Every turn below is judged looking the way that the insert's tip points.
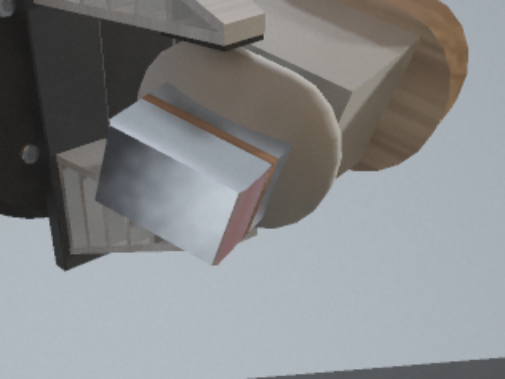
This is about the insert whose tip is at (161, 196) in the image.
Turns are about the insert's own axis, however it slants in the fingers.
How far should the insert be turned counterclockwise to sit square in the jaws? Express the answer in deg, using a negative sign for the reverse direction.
-19

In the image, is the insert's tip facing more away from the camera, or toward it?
toward
